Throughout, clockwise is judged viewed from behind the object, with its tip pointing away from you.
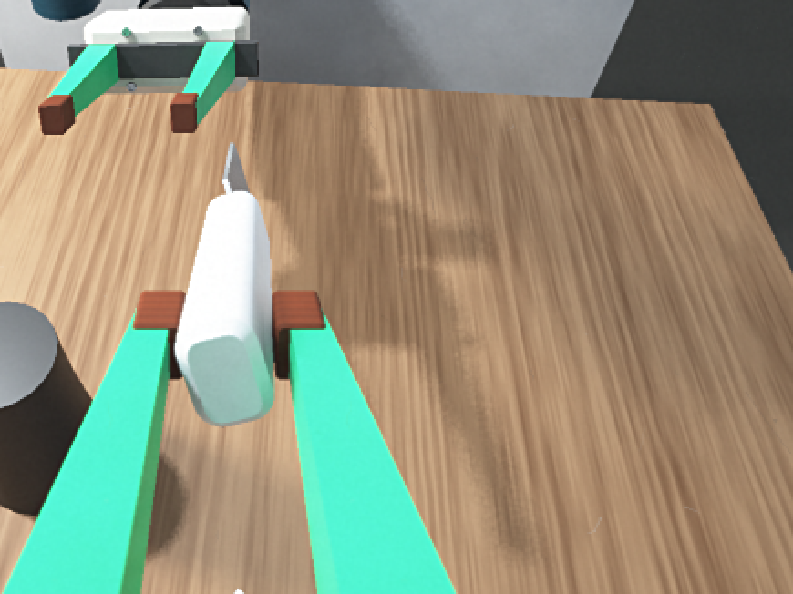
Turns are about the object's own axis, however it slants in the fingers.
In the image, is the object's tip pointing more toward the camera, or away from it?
away
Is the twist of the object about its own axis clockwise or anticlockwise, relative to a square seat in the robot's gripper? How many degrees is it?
anticlockwise, 16°
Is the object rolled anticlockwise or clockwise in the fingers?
anticlockwise
